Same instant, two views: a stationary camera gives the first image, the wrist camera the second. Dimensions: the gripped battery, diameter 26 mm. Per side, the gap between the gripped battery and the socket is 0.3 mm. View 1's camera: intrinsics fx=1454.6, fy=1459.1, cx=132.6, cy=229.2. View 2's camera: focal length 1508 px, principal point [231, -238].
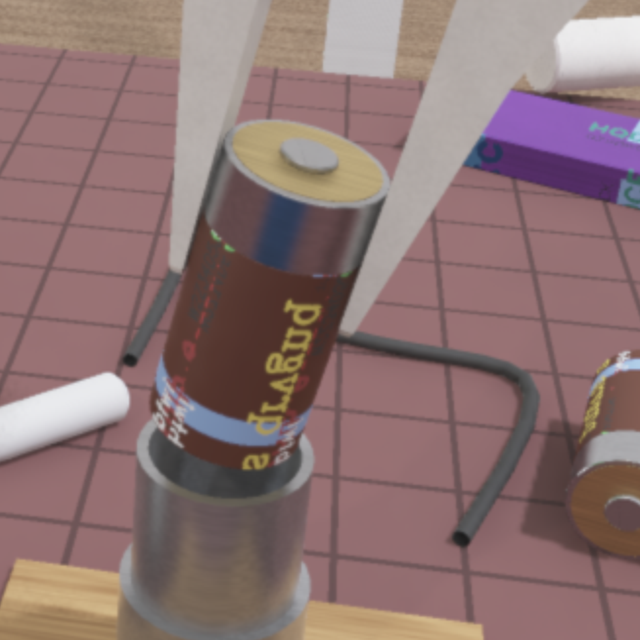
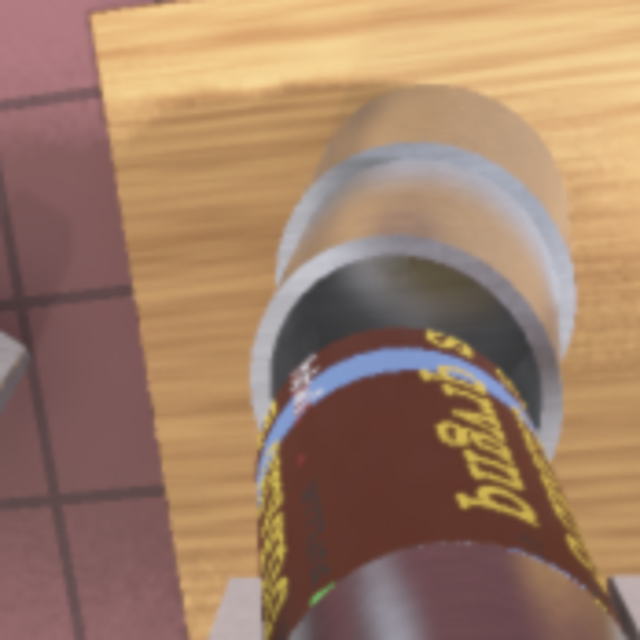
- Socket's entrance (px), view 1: [225, 450]
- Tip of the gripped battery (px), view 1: [224, 418]
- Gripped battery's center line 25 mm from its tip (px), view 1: [263, 296]
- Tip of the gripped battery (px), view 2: [397, 465]
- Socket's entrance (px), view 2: [403, 389]
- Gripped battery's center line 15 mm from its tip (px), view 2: [416, 552]
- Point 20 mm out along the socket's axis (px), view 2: [384, 488]
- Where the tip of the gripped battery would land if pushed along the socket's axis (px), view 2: [405, 423]
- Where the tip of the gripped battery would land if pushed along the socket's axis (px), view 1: [220, 461]
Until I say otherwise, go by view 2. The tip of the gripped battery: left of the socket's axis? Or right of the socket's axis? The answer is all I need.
Right
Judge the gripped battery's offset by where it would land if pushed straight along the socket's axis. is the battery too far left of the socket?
no
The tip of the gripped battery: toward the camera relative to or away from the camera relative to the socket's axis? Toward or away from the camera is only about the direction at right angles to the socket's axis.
Away
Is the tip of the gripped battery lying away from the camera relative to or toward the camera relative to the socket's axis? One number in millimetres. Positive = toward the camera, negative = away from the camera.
-3.3
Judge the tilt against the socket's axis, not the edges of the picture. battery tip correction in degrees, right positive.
11
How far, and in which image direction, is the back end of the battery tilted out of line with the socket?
11° to the right
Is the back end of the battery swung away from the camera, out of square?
No
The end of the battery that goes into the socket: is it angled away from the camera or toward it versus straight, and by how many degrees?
Away from the camera, 2°
